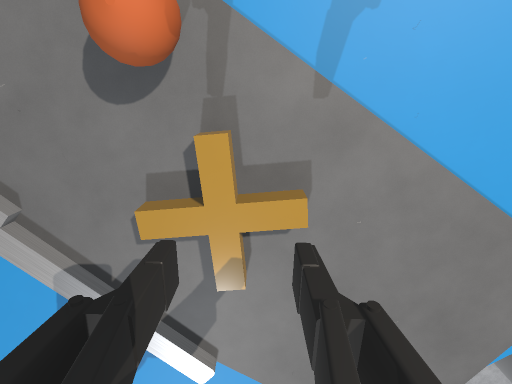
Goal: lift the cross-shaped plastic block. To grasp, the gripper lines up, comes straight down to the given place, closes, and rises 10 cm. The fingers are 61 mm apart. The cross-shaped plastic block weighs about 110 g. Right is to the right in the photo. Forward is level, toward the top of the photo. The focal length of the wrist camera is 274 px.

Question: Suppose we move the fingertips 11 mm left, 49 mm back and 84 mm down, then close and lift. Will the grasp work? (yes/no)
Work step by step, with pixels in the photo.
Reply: Open fingertips: (196, 258) and (266, 259)
Their height above the table: 4 mm
Way in: clear.
The fingers overlap it by 19 mm from their tips.
Width at the pads: 25 mm
Once gripped, the pads press on it head-on.
Weight: about 110 g
Center of mass: (223, 214), 46 mm horizontally from the middle of where it's gripped
The pads can hold that.
Answer: yes
